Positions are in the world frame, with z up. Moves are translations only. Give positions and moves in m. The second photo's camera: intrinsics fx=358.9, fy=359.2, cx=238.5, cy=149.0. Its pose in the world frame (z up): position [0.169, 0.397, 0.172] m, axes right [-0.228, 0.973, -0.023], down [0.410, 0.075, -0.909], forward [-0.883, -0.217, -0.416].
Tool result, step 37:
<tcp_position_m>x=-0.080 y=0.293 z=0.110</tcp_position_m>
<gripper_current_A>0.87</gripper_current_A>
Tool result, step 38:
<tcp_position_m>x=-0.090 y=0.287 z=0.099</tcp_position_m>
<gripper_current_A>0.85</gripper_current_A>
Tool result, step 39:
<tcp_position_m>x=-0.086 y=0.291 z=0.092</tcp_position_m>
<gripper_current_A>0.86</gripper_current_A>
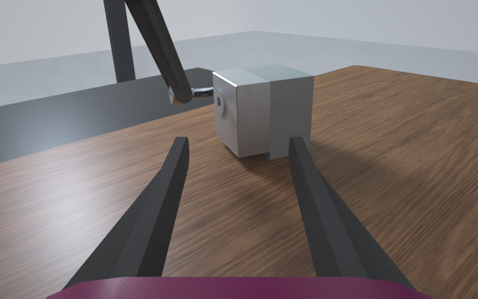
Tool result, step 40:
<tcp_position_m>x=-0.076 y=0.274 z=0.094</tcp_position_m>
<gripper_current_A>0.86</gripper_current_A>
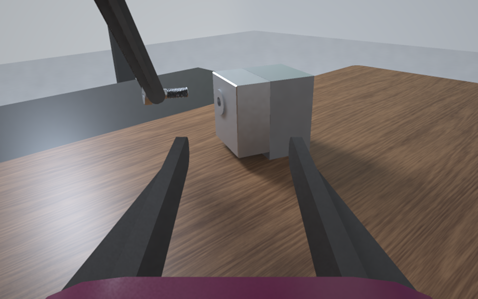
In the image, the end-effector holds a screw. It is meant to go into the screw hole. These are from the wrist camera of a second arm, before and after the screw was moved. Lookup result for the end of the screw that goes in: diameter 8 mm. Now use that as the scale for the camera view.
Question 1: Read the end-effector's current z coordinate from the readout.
0.094 m
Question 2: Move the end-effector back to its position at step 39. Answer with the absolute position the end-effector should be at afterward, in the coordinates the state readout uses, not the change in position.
x=-0.086 y=0.291 z=0.092
